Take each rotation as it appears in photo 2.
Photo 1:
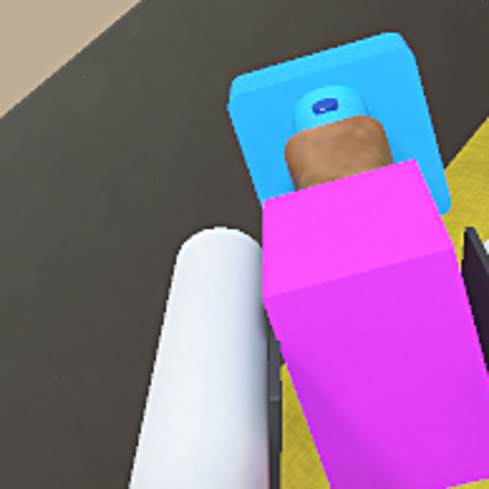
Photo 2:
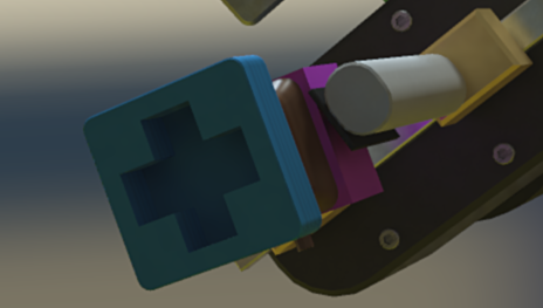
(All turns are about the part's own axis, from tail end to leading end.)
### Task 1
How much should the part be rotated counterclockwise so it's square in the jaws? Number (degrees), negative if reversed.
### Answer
17
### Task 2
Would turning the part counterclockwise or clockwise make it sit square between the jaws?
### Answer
counterclockwise
